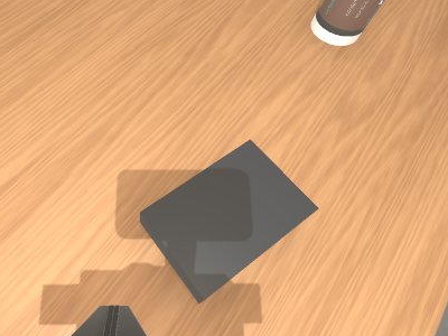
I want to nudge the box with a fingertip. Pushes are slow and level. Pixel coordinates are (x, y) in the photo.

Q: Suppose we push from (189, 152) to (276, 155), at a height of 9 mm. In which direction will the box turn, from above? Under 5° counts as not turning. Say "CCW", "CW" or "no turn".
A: CW
